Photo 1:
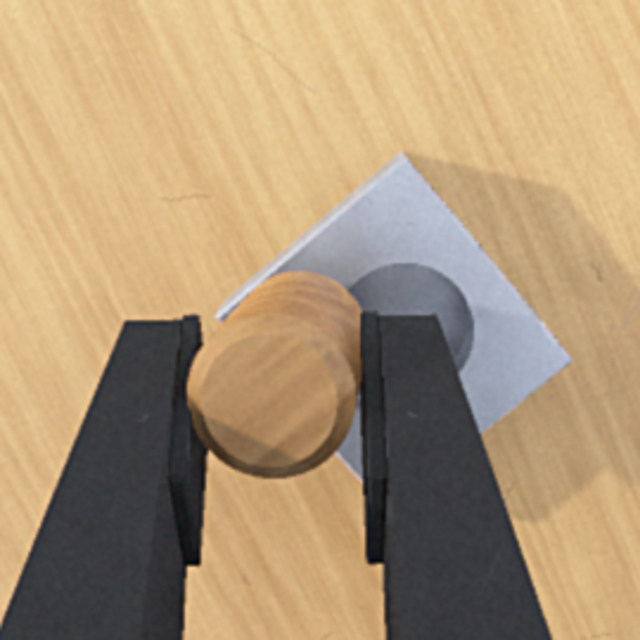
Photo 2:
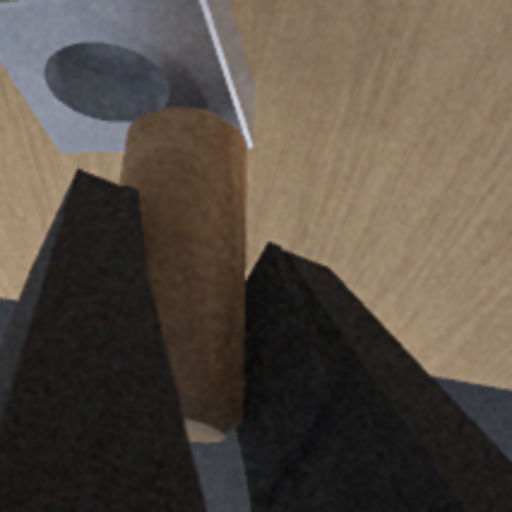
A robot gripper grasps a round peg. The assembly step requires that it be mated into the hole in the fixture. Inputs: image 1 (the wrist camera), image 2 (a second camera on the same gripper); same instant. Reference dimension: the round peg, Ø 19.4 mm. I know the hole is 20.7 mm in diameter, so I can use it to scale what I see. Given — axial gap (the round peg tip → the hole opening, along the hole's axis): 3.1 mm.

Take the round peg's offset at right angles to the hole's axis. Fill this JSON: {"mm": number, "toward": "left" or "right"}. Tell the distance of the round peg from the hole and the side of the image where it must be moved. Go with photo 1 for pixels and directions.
{"mm": 15, "toward": "right"}
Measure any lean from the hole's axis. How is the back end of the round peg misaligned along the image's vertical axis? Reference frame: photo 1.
Tilted up
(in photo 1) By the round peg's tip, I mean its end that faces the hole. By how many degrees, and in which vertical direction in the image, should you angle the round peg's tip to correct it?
2° up
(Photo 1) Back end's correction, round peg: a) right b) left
a
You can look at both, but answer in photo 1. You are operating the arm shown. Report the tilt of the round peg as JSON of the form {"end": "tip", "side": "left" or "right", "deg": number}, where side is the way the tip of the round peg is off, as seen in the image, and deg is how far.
{"end": "tip", "side": "right", "deg": 2}
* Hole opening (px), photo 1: (404, 332)
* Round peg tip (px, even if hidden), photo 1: (301, 335)
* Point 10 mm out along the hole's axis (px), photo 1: (406, 347)
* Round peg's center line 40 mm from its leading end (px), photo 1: (270, 398)
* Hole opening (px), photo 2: (105, 84)
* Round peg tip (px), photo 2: (186, 133)
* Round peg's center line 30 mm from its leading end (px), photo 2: (170, 327)
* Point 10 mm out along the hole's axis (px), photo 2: (94, 136)
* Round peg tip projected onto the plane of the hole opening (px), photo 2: (188, 117)
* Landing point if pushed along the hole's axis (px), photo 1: (302, 331)
